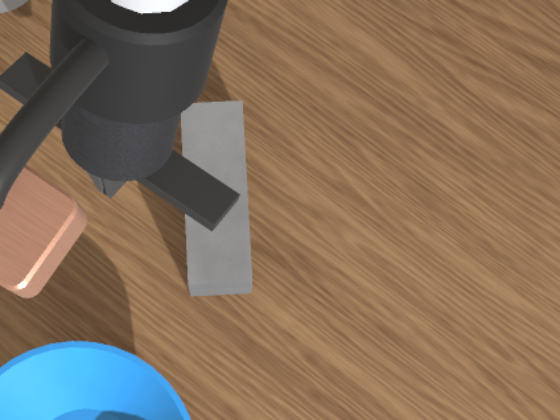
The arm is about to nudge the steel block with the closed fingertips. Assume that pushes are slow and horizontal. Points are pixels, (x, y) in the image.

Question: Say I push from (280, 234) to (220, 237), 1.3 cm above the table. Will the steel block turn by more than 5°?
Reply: Yes.
